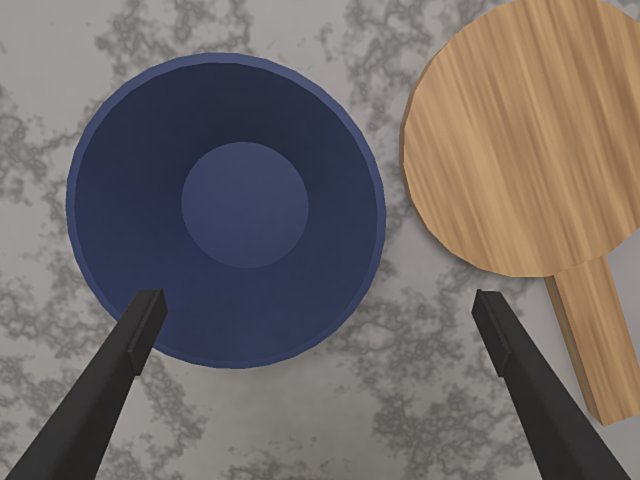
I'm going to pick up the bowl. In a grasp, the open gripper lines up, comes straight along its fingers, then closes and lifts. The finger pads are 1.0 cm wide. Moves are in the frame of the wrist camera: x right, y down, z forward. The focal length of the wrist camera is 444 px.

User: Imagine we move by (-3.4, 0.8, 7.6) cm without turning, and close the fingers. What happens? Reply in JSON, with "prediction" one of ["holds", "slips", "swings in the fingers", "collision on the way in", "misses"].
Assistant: {"prediction": "slips"}
